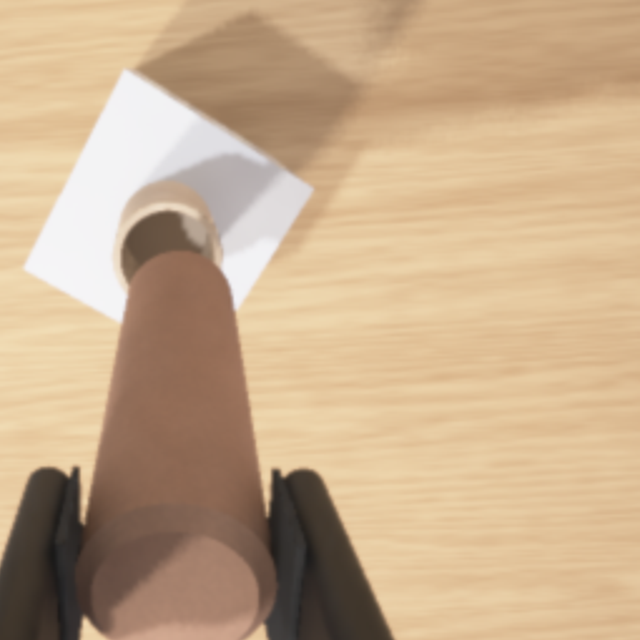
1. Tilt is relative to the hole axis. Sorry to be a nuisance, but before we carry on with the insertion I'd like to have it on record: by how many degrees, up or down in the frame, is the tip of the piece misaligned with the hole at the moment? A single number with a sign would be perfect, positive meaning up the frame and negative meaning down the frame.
+4°
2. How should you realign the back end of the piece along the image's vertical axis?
Tilt it up
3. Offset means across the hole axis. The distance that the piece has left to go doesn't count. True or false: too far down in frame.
True
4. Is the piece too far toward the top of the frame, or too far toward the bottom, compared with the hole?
Too far toward the bottom
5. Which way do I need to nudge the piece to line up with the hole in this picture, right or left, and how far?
Left, 2.1 mm
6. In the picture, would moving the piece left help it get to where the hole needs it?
Yes
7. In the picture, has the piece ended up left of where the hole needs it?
No
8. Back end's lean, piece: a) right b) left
b
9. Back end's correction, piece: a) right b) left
a
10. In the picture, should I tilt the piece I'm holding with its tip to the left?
Yes
